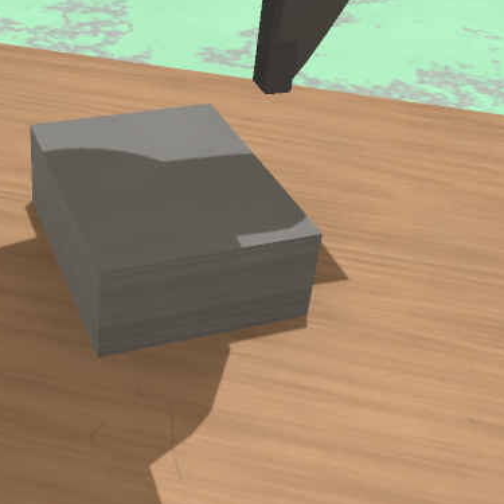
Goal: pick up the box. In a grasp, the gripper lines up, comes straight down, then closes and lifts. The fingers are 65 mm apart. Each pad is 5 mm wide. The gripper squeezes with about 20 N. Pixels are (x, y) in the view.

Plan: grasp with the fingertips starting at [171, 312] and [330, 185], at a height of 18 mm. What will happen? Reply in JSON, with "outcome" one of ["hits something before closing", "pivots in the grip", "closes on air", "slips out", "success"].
{"outcome": "slips out"}
